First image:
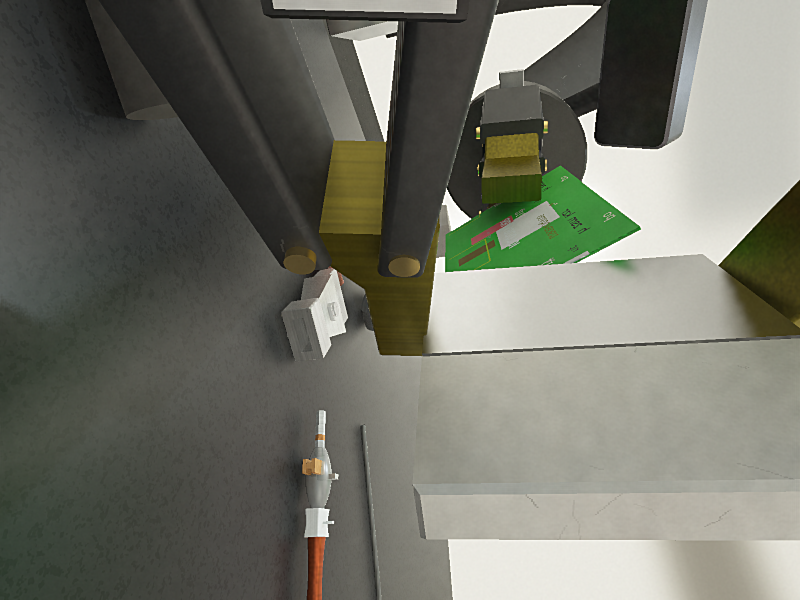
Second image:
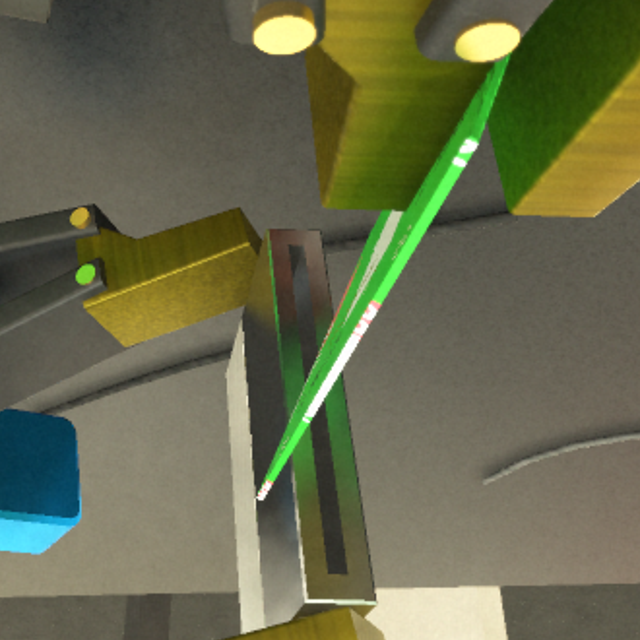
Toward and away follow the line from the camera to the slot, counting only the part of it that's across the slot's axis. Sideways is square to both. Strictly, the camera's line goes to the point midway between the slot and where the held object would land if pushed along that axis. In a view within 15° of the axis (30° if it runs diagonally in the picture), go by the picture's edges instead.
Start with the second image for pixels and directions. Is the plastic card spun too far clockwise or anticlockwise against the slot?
clockwise

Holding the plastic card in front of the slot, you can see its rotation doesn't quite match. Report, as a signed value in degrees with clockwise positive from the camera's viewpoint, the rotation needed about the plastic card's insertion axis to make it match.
-27 degrees

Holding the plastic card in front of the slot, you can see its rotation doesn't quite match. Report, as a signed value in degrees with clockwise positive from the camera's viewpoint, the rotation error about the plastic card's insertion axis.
+27 degrees

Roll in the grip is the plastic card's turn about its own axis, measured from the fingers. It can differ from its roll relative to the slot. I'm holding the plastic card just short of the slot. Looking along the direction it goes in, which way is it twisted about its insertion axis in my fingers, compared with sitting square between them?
Clockwise

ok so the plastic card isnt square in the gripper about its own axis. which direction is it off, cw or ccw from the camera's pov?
cw

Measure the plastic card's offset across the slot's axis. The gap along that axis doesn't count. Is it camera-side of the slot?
No.

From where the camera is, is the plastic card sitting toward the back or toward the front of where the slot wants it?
back

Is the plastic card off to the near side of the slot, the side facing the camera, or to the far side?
far

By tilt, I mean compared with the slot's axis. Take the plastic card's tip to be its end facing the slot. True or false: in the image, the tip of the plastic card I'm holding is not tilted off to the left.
False

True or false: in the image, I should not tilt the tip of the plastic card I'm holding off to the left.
True
